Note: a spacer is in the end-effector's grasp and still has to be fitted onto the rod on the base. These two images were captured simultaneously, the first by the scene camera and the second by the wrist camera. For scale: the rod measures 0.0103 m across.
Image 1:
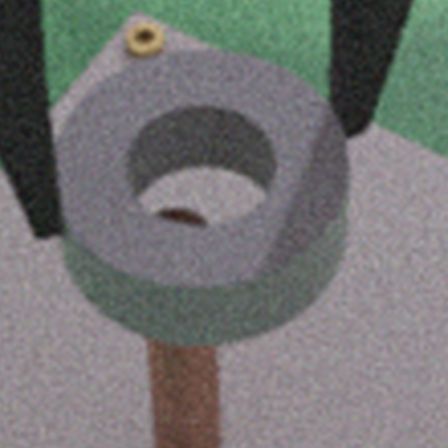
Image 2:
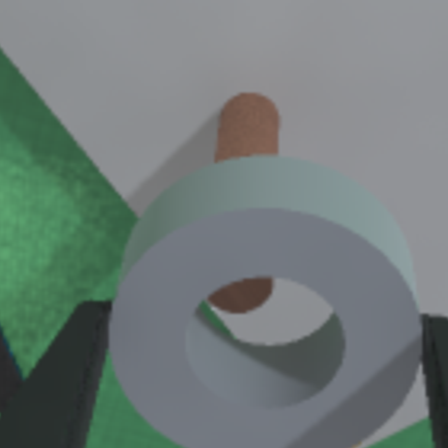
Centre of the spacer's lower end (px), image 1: (203, 226)
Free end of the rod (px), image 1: (174, 237)
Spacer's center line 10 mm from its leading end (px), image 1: (201, 182)
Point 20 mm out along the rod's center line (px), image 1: (168, 148)
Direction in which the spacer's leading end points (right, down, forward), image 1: [0.02, 0.64, 0.77]
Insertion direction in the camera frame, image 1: [0.02, 0.64, 0.77]
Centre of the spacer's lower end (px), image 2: (267, 283)
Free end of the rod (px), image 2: (236, 282)
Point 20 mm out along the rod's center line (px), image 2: (228, 371)
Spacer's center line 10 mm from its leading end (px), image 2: (265, 326)
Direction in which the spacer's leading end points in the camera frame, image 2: [0.03, -0.44, 0.90]
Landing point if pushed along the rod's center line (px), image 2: (267, 282)
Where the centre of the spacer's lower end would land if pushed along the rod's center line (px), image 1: (203, 227)
